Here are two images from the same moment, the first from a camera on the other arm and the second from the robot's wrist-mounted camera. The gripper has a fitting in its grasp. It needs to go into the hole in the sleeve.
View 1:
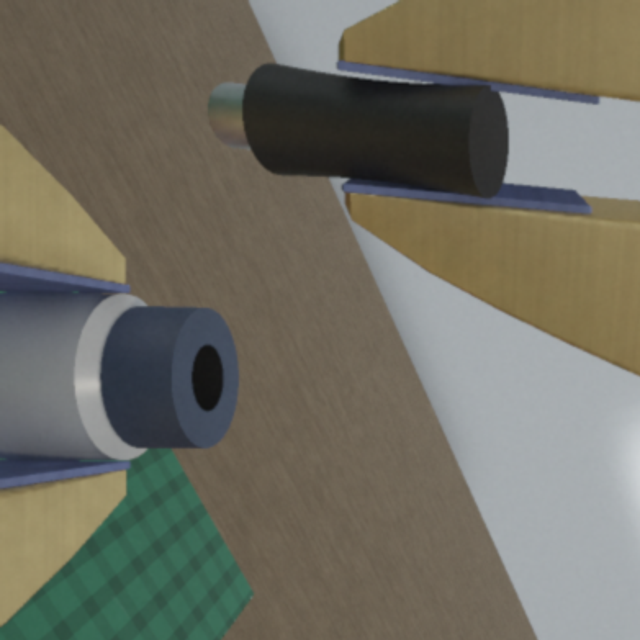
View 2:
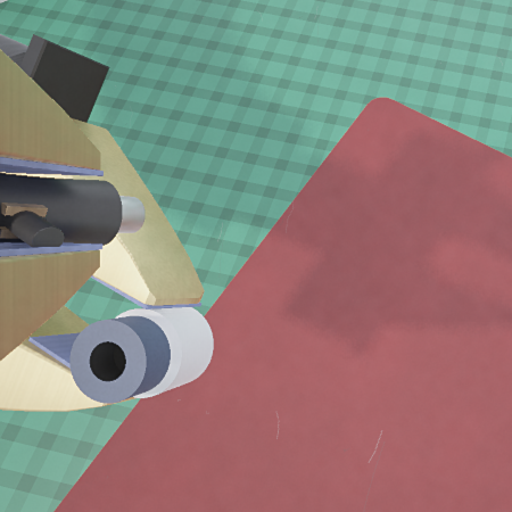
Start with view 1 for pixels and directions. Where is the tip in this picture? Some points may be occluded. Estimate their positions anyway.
(229, 115)
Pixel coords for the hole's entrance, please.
(208, 377)
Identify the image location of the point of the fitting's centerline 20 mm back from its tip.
(375, 131)
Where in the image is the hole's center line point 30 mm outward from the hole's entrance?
(438, 380)
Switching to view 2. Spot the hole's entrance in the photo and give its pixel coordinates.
(107, 361)
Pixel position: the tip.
(133, 215)
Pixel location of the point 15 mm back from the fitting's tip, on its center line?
(55, 210)
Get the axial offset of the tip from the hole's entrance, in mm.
4.4
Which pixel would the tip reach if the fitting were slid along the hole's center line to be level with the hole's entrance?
(148, 216)
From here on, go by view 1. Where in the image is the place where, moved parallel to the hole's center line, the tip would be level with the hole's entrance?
(192, 112)
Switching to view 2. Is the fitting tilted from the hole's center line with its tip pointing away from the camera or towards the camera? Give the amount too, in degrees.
16° towards
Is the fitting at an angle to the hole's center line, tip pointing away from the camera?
no
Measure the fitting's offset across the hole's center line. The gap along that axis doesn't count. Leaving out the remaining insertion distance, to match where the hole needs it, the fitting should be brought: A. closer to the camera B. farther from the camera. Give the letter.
B
